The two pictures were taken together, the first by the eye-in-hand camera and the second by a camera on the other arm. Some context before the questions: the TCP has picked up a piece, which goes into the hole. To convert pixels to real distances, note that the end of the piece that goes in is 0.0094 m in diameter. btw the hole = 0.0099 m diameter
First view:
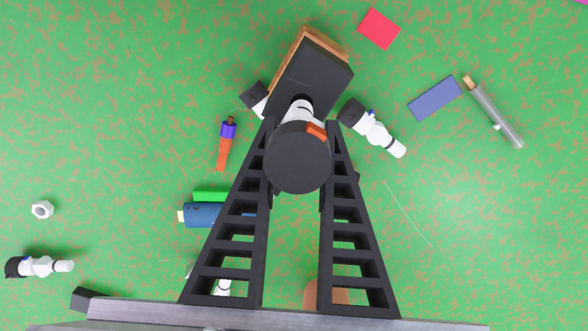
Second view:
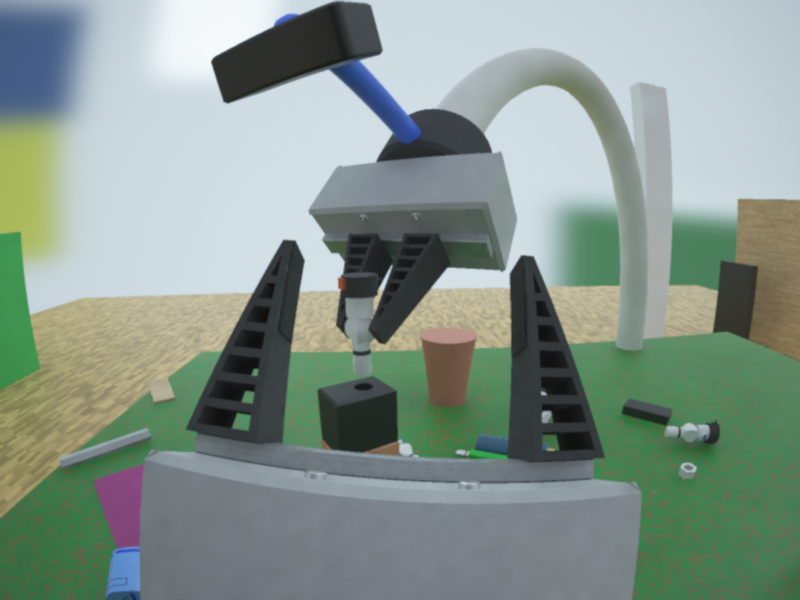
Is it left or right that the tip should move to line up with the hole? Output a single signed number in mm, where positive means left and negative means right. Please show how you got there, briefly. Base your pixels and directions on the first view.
Tip at (301, 110), hole at (301, 105)
Gap along the axis ≈ 8.0 mm
Pushed straight in, it lands at (301, 105)
Its miss has a component of 0.2 px right
Scale that way ≈ 2.39 px/mm
Offset = 0.2 / 2.39 = 0.1 mm
Final answer: 0.1
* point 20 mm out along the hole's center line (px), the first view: (300, 119)
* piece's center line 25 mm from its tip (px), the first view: (299, 131)
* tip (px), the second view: (362, 372)
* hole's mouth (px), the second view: (363, 386)
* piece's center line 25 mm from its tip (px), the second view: (360, 326)
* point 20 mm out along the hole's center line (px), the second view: (361, 350)
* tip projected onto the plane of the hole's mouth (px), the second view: (363, 386)
